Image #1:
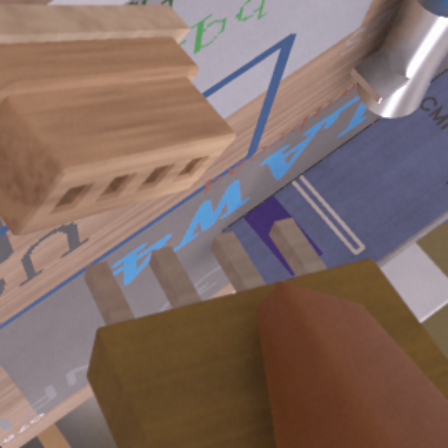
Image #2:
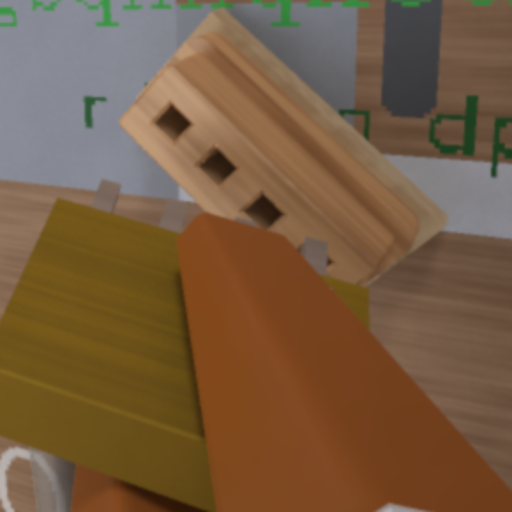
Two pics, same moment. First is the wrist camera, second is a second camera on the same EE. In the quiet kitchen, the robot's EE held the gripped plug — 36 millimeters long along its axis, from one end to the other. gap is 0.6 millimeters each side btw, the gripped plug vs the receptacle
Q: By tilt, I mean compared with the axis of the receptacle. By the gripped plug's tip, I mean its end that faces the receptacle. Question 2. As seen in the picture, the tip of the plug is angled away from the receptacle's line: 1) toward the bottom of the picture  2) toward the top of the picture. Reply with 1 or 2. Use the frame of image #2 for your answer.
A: 2
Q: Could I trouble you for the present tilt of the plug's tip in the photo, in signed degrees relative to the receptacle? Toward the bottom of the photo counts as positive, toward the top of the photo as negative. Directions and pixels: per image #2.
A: -15°
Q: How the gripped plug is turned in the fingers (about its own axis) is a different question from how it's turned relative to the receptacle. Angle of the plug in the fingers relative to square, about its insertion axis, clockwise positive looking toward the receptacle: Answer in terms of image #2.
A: -18°
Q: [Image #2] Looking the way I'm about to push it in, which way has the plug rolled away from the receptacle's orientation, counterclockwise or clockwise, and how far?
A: Counterclockwise, 24°.
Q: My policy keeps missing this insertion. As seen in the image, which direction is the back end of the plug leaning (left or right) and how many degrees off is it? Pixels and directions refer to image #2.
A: Right, 13 degrees
